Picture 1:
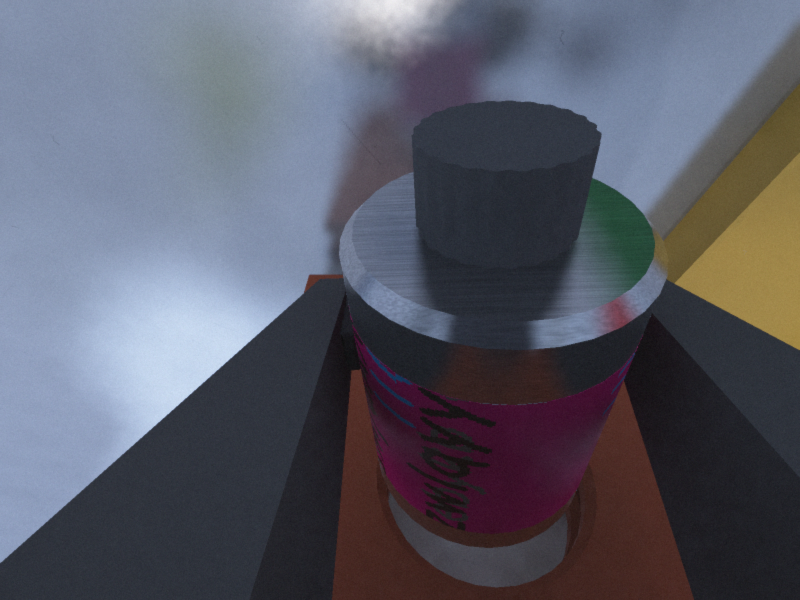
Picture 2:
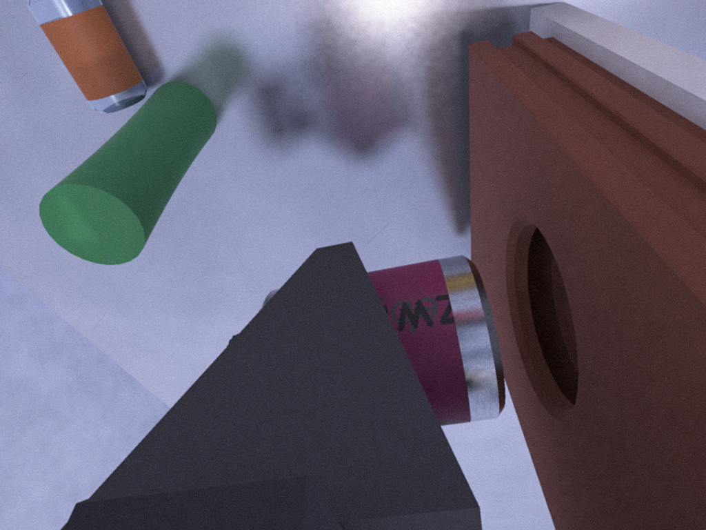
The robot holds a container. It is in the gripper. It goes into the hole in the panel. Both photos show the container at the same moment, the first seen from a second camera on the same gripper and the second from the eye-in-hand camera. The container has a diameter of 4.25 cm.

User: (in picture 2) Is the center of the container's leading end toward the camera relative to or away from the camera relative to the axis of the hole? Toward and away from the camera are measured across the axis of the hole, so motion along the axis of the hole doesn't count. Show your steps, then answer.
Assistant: Picture 2: leading end at (484, 332), hole at (534, 315)
Picture 1: leading end at (475, 444), hole at (483, 469)
Let g be the gap along the axis, d the offset away from picture 2's camera, and s the offset downward in picture 2
s ≈ 2.6 mm
In picture 2 it looks 12.7 mm out along the axis: 0.96 g + 0.27 d = 12.7
In picture 1 it looks -2.7 mm across the axis (right is positive): -0.93 d - 0.38 s = -2.7
Solving: g = 12.7 mm, d = 1.8 mm
Final answer: away
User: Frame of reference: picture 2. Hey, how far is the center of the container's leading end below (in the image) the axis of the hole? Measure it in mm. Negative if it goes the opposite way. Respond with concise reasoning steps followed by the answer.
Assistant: Leading end at (484, 332), hole at (534, 315)
Gap along the axis ≈ 12.7 mm
Pushed straight in, it lands at (534, 326)
Its miss has a component of 10.4 px down in the image
Scale that way ≈ 3.94 px/mm
Offset = 10.4 / 3.94 = 2.6 mm
Final answer: 2.6
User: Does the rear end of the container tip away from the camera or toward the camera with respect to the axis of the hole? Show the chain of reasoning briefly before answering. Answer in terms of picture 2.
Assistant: If it were straight, the container would be seen about 81° from end-on
It's seen about 83° from end-on
Its rear end leans 83 - 81 = 2° away from the camera, so its leading end points toward the camera
Final answer: away
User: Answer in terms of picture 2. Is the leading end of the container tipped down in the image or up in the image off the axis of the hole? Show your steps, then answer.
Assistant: Leading end at (484, 332)
10 mm back along its center line: (446, 338)
If it were straight, that would be at (446, 337)
The difference has a component of 1.1 px down in the image
At about 3.83 px/mm, that's 1.1 / 3.83 = 0.3 mm
Its rear end leans asin(0.3 / 10) = 2° that way, so its leading end points up in the image
Final answer: up
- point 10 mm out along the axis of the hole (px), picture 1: (488, 447)
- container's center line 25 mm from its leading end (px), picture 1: (482, 370)
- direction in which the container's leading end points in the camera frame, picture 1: [0.06, 0.76, 0.65]
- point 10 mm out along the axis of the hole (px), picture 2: (494, 320)
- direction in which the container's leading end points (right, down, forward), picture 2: [0.97, -0.18, -0.14]
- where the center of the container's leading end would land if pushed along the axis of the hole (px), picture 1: (470, 473)
